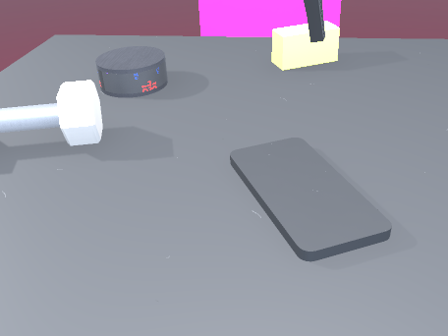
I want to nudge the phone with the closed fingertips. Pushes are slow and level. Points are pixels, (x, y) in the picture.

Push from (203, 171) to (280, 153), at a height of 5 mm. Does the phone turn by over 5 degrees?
Yes
